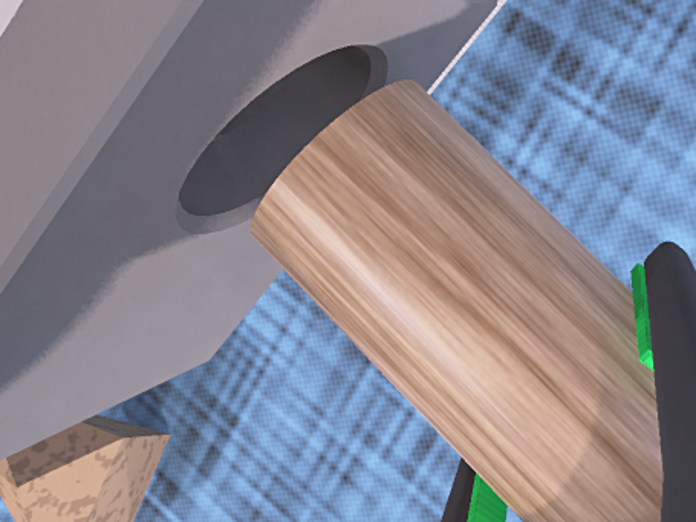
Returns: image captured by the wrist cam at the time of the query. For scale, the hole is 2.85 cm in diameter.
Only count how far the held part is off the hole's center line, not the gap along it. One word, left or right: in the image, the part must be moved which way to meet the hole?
left
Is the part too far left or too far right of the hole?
right
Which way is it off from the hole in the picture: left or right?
Right
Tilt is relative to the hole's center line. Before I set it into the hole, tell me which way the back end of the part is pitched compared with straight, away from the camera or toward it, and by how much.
Away from the camera by 3°
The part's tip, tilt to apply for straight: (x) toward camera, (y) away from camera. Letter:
y
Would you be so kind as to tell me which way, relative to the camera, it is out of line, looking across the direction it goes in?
Away from the camera
